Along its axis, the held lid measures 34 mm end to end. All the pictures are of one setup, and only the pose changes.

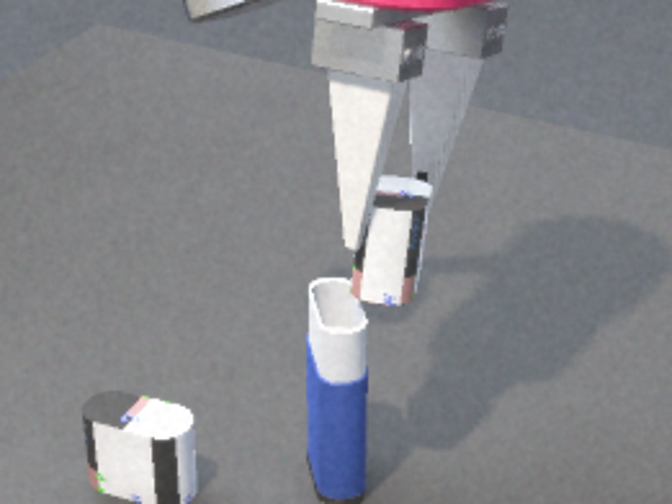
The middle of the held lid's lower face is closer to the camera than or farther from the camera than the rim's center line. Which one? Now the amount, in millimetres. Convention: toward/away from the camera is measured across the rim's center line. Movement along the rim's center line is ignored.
4.2 mm farther

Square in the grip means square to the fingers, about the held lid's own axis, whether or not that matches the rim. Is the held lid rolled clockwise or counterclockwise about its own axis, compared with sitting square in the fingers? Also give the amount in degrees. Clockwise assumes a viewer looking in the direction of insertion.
23° counterclockwise

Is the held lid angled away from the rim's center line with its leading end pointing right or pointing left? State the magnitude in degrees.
6° left

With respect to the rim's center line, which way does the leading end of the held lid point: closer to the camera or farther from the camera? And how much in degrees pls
12° closer

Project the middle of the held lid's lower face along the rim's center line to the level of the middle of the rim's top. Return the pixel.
(384, 298)

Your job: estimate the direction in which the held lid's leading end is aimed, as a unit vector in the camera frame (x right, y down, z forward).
[-0.07, 0.87, 0.48]

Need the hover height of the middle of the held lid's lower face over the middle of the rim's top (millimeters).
5.8

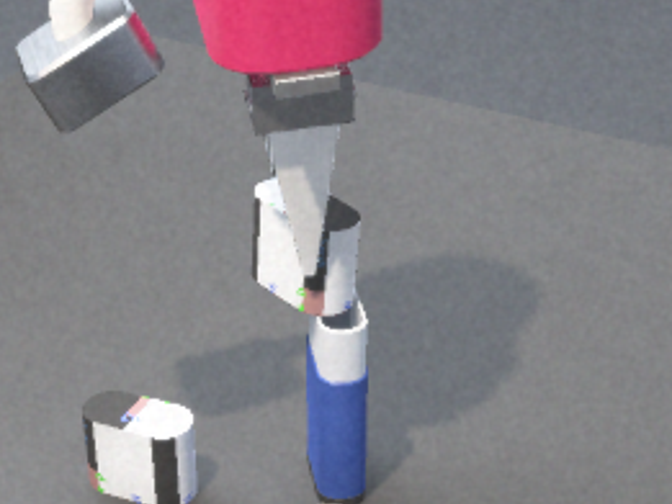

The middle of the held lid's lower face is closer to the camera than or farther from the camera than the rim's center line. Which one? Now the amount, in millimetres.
10.5 mm farther

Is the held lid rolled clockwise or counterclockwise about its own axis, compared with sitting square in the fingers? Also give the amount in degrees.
31° counterclockwise

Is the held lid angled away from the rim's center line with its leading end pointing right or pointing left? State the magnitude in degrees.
4° left

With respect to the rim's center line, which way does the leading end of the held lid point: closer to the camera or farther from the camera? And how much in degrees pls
1° closer

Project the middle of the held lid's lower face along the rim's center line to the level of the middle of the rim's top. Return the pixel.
(301, 290)

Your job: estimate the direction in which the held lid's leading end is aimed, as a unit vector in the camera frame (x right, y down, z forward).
[-0.02, 0.76, 0.65]

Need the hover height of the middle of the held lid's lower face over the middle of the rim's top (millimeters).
1.3

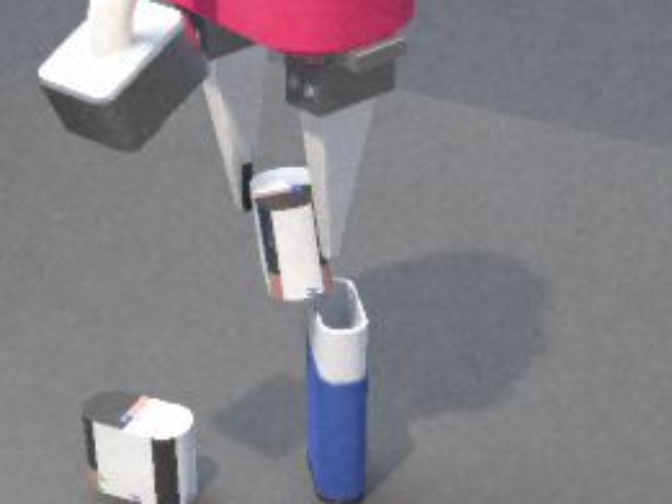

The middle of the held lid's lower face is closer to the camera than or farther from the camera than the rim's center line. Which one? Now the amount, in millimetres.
10.3 mm farther

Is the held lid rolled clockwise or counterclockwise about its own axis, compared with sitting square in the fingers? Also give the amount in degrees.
32° clockwise

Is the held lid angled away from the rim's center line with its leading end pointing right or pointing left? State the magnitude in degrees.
7° right

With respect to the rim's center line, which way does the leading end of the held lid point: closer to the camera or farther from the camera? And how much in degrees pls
8° closer

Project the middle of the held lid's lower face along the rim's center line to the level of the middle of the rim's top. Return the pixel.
(297, 290)

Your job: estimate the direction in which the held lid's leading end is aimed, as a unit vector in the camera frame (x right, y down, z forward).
[0.17, 0.83, 0.53]

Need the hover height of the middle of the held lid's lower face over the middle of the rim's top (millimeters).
6.0

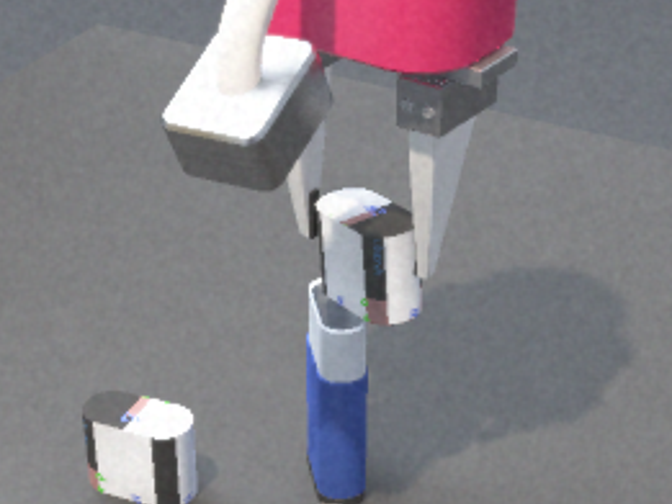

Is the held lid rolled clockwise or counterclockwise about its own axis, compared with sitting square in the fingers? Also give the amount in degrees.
19° clockwise

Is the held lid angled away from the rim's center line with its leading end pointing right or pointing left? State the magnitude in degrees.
4° right

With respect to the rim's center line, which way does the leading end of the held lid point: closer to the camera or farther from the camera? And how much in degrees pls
3° closer

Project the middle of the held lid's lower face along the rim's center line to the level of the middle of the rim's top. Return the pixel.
(371, 304)

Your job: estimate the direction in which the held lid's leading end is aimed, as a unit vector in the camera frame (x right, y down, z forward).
[0.12, 0.79, 0.61]

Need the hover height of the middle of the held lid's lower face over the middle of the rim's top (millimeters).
2.4

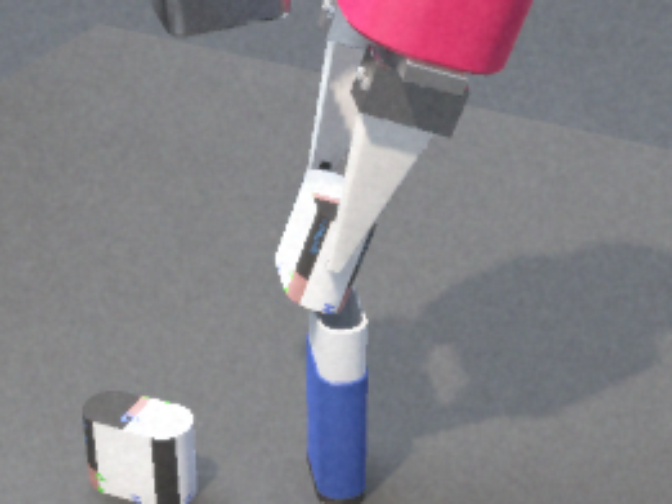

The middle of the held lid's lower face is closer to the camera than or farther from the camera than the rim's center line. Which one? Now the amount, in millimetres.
9.2 mm farther

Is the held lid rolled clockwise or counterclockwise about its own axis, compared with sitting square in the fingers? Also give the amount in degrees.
0°

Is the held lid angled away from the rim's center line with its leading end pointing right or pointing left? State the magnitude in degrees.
20° left

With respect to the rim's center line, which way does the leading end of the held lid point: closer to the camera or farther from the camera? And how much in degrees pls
5° closer

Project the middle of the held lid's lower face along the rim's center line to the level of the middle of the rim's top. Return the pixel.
(308, 292)

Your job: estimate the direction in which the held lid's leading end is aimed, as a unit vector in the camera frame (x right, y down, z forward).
[-0.30, 0.76, 0.58]

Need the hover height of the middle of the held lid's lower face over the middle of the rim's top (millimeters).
4.4

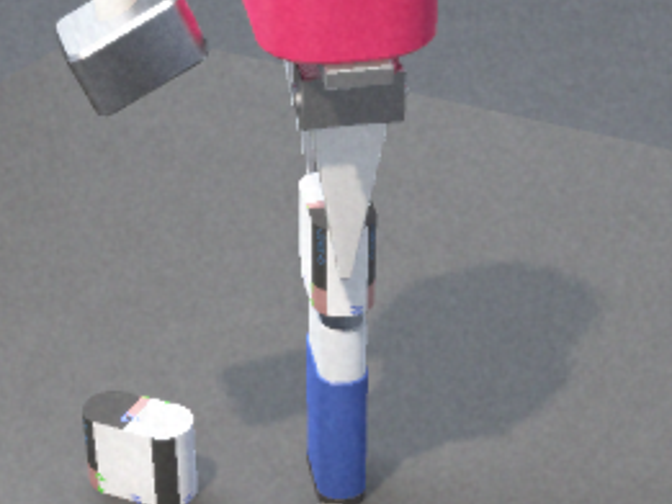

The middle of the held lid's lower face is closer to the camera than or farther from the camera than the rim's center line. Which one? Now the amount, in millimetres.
0.0 mm

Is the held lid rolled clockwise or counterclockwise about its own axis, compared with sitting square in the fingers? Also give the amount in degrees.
0°

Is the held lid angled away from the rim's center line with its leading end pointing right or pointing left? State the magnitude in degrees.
0°

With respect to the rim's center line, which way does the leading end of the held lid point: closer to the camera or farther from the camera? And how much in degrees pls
0°

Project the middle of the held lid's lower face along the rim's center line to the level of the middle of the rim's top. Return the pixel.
(336, 304)

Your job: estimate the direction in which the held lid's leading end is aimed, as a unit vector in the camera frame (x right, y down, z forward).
[0.05, 0.76, 0.65]

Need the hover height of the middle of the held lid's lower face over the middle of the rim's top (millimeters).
8.3

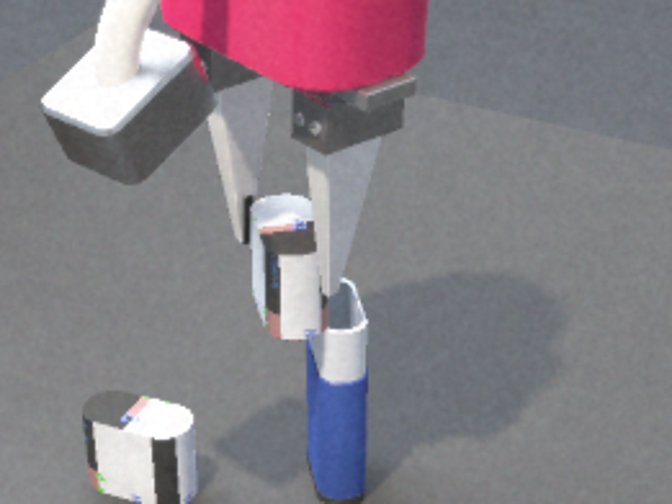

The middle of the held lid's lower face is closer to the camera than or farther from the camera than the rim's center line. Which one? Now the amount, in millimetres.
2.0 mm closer

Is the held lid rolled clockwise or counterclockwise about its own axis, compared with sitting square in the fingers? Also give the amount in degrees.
28° clockwise

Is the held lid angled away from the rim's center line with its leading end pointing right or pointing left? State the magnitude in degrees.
0°

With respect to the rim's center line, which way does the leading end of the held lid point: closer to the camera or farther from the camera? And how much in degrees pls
0°

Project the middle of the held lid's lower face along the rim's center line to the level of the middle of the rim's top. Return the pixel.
(289, 308)

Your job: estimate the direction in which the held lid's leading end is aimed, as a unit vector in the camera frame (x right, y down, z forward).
[0.05, 0.76, 0.65]

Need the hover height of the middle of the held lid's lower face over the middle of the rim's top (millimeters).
0.2
